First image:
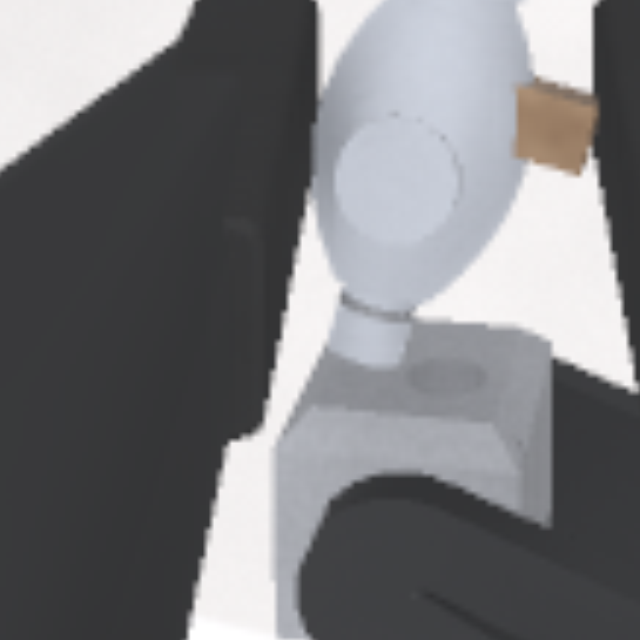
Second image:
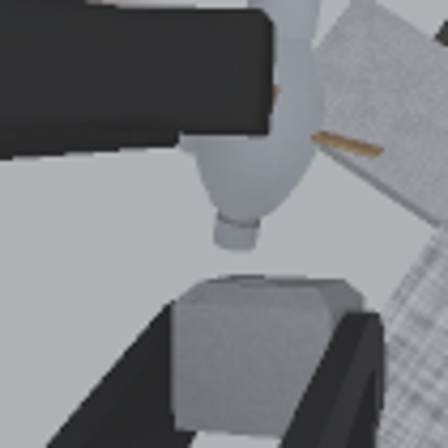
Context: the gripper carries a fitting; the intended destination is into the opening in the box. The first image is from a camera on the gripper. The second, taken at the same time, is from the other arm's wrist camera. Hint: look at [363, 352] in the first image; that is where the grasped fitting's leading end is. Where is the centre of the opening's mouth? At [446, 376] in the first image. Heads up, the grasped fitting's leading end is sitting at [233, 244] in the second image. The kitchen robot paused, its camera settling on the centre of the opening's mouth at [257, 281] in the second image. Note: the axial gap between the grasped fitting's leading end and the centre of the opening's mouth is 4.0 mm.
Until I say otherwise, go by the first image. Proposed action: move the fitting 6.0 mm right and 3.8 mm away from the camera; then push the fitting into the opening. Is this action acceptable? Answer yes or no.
No. Swing the fitting's rear end 15.4° left and 11.7° toward the camera, pivoting on its leading end. Then make that move, and slide it straight in.
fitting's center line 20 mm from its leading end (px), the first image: [438, 79]
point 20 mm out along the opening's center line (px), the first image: [447, 118]
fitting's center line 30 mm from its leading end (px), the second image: [284, 4]
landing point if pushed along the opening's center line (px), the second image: [233, 276]
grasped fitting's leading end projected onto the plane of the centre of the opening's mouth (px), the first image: [363, 404]
